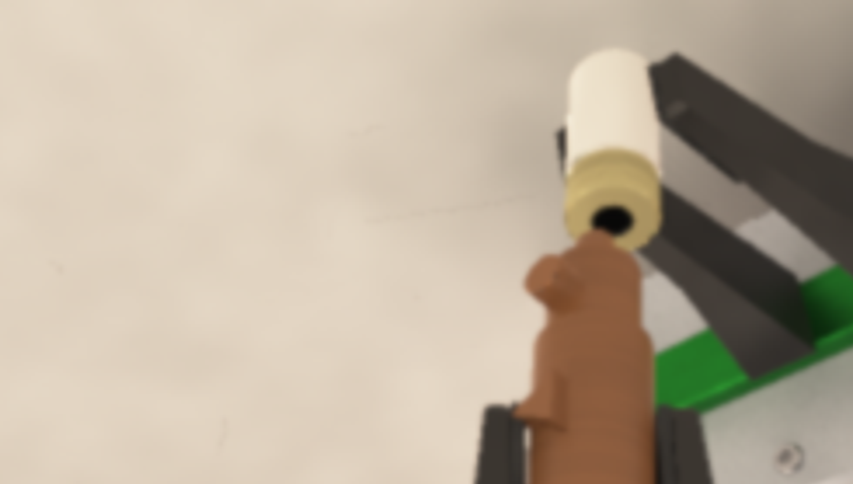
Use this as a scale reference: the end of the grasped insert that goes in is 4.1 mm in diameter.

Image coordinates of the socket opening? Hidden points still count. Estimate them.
x=612, y=221
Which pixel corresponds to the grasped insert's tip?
x=594, y=244
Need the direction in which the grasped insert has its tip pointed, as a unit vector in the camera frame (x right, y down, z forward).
[0.09, -0.82, 0.57]
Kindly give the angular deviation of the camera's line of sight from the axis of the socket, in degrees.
43°
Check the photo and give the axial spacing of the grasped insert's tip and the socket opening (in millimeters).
6.5 mm
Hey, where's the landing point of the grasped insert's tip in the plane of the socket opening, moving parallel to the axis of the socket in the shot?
x=595, y=200
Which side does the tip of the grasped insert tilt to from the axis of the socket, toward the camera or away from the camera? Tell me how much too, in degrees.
0°
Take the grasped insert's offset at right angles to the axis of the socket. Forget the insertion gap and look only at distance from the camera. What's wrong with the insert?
Too close to the camera.
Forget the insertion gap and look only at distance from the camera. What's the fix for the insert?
Move it away from the camera.
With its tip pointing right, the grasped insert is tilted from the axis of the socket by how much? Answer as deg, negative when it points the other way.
0
